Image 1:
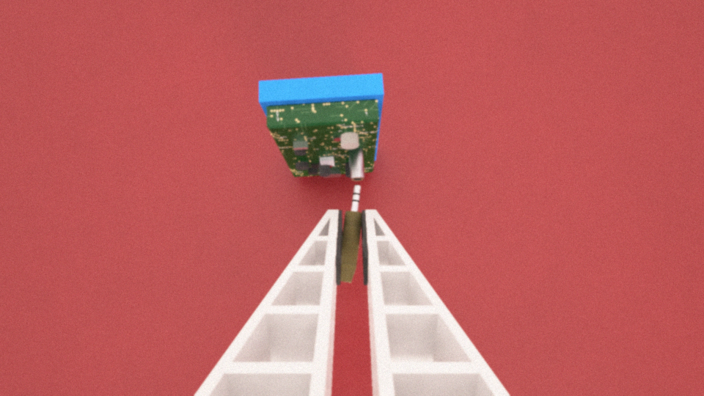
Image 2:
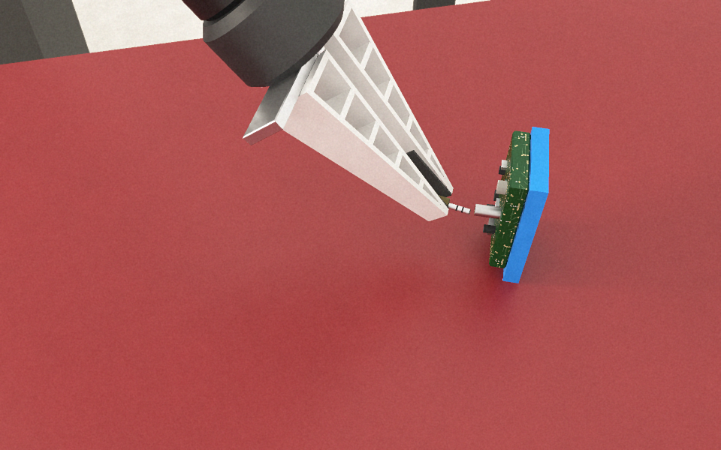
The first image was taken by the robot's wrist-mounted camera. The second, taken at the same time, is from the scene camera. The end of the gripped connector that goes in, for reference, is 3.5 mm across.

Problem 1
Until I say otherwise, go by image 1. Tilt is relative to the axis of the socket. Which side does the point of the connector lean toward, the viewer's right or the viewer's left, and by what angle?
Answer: The viewer's right, 11°
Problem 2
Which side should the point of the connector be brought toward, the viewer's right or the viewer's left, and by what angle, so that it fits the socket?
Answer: The viewer's left, 11°
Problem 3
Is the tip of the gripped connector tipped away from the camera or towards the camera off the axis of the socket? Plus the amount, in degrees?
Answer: away, 1°
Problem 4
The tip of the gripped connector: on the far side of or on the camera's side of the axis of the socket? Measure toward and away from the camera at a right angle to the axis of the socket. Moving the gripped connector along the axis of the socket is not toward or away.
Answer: far side
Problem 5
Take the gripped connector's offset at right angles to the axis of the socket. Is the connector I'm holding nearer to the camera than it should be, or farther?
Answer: It's farther than it should be.
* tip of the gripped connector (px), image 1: [357, 185]
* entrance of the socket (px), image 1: [357, 179]
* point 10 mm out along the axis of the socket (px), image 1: [358, 199]
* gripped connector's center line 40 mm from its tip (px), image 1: [347, 266]
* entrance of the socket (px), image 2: [474, 209]
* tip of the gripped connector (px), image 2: [470, 212]
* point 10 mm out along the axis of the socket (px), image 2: [458, 207]
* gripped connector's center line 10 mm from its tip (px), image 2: [454, 207]
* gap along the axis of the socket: 2 mm
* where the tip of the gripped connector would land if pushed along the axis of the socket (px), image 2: [474, 212]
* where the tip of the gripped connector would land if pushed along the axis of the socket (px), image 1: [357, 180]
